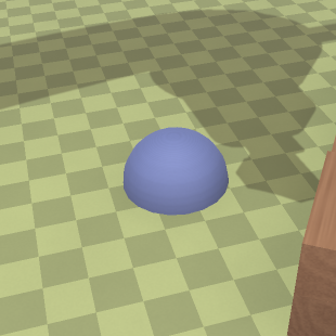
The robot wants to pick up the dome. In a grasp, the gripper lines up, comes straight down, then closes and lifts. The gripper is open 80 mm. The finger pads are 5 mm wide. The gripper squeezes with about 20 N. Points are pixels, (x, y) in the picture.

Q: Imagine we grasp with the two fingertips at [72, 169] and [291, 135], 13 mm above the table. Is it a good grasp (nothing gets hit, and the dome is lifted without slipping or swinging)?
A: No
